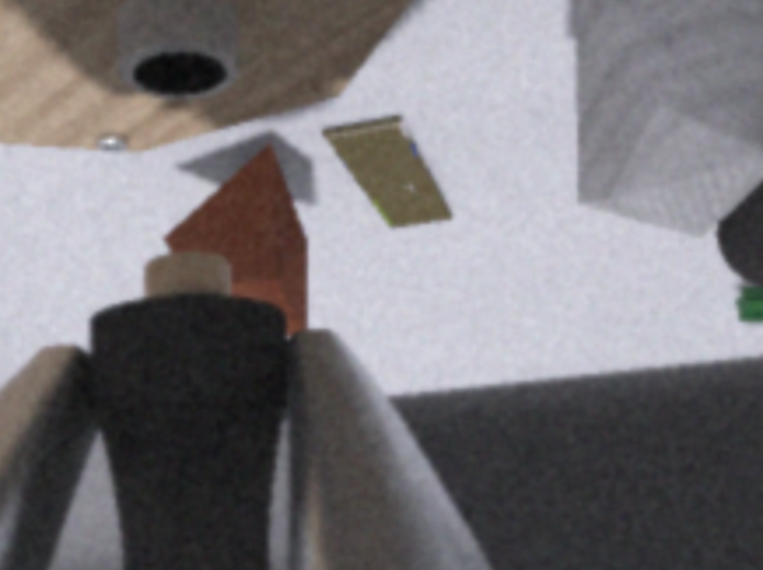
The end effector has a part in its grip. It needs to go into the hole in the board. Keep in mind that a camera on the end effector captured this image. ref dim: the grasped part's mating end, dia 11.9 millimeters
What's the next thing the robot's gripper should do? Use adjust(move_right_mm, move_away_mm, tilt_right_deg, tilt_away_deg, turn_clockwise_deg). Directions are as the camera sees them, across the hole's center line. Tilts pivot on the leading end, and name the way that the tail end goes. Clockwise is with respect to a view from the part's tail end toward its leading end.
adjust(0.0, 0.1, 0, 0, 0)
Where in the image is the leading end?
(186, 264)
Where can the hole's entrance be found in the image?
(179, 74)
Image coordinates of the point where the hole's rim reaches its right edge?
(227, 73)
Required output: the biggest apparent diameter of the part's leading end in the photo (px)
83
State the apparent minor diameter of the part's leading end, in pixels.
24
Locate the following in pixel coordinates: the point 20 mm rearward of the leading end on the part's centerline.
(191, 408)
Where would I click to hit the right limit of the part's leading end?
(227, 263)
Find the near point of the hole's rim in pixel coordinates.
(179, 51)
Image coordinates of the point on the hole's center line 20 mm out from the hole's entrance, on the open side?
(184, 206)
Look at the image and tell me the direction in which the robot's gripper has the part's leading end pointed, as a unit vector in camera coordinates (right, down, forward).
[-0.05, -0.97, 0.24]
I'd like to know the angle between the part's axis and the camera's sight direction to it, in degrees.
73
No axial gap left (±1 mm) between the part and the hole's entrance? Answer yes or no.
No
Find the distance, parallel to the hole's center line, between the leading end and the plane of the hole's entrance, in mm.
28.5 mm
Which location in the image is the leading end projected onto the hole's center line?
(186, 264)
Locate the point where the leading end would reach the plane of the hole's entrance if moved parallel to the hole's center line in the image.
(180, 74)
